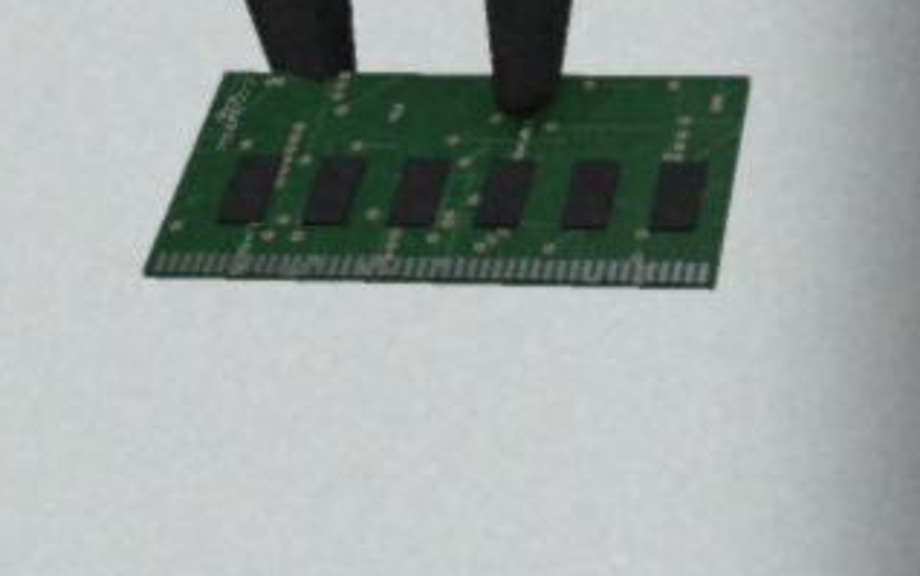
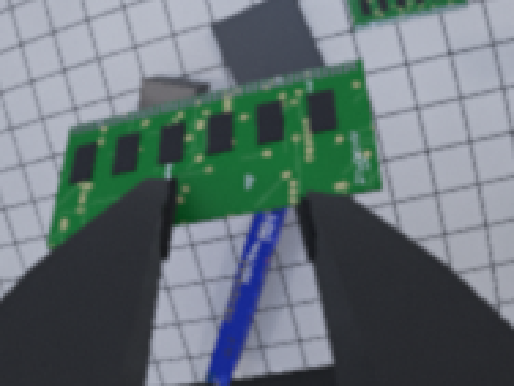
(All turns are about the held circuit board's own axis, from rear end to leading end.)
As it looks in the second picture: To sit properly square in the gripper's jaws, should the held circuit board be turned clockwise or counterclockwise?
Clockwise

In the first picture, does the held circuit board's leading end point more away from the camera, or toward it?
Toward

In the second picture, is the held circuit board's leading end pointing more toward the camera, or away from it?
Away

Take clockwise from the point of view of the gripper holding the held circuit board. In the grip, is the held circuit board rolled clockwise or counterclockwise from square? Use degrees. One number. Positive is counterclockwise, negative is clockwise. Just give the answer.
20
